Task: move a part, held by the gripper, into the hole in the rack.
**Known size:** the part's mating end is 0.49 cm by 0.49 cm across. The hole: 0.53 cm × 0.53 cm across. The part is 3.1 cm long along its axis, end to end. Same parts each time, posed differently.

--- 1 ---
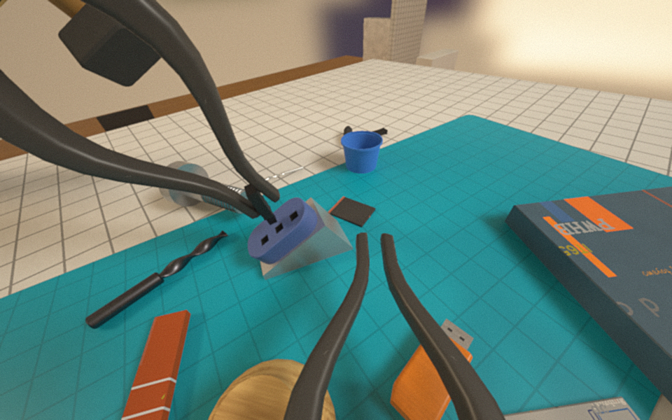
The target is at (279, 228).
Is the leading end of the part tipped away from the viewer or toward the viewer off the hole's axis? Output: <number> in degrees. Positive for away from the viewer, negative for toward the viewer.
17
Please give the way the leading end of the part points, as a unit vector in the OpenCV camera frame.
[0.17, 0.56, 0.81]

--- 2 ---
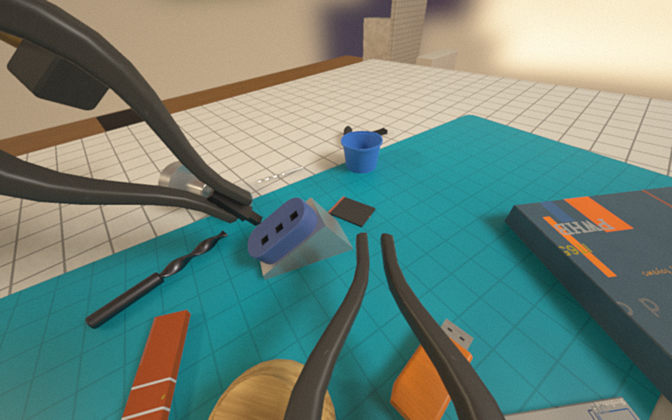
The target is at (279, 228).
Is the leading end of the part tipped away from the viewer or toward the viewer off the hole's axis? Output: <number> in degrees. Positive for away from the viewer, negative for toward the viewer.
-8
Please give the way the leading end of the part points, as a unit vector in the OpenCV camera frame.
[0.61, 0.53, 0.59]

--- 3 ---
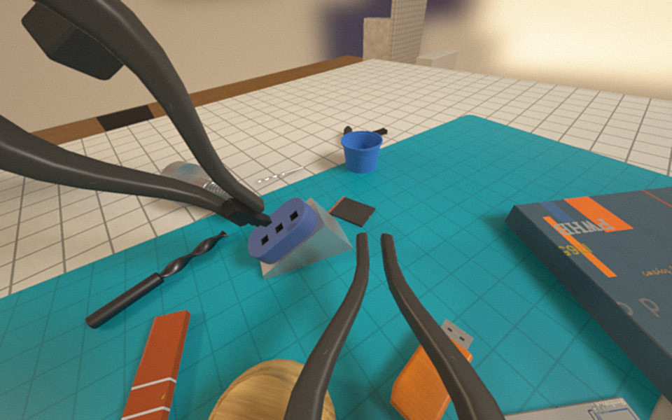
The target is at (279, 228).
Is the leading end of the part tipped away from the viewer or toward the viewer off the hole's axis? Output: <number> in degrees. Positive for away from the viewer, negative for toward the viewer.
20
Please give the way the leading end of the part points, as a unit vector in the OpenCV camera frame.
[0.32, 0.26, 0.91]

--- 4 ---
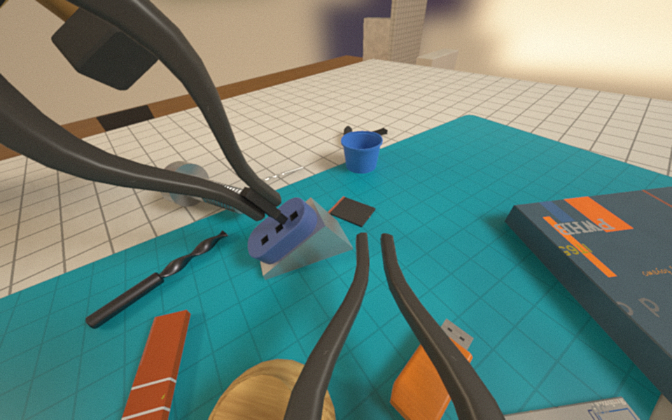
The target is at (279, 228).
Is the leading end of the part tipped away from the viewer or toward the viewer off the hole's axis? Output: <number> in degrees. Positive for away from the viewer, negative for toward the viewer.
-1
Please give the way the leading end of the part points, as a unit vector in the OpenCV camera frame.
[0.51, 0.53, 0.68]

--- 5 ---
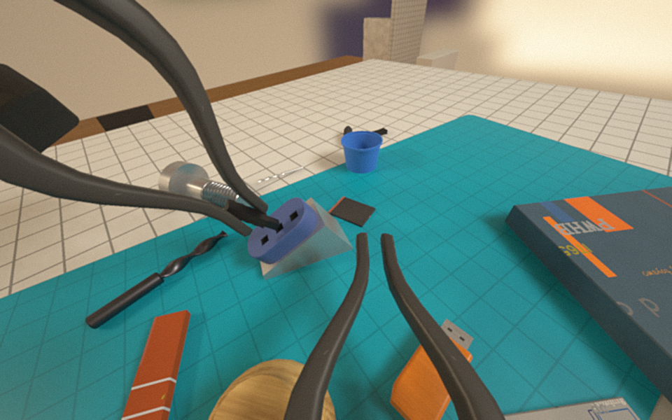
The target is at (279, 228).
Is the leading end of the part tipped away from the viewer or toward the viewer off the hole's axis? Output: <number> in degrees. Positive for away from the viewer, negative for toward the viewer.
-10
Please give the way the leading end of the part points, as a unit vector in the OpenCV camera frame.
[0.72, 0.35, 0.60]

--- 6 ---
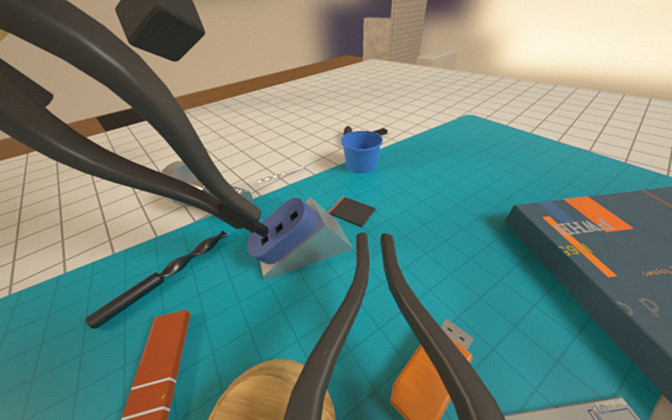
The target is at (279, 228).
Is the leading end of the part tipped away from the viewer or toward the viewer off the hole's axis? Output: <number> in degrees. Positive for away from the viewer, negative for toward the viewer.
-4
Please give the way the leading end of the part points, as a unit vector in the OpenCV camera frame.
[0.55, 0.53, 0.64]
